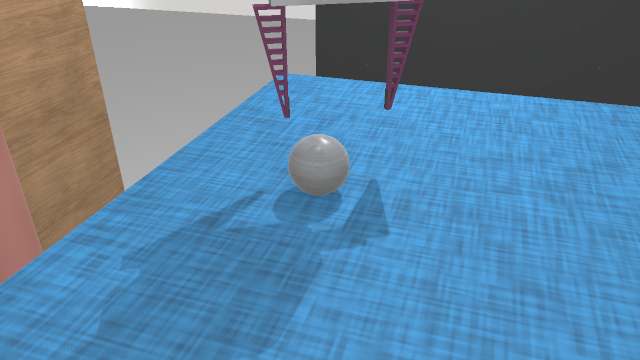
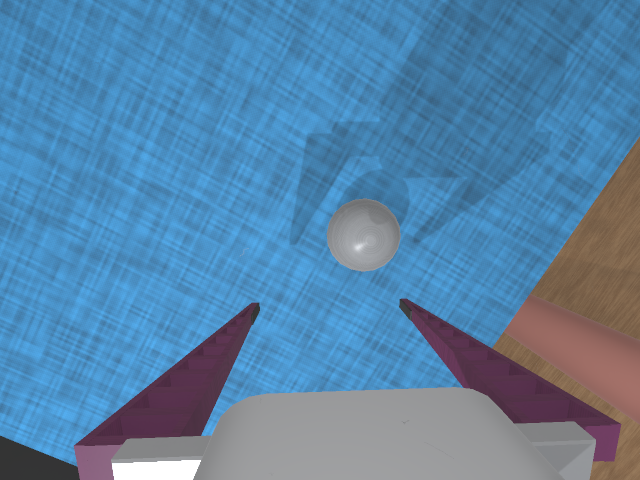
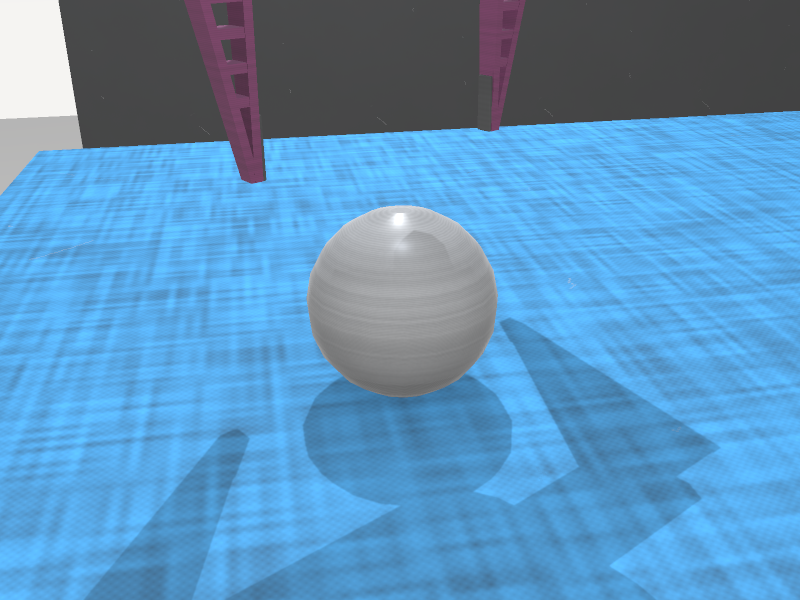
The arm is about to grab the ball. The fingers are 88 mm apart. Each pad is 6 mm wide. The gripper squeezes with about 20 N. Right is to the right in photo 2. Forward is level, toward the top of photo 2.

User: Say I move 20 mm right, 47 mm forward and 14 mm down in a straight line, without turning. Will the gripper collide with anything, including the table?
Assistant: No.
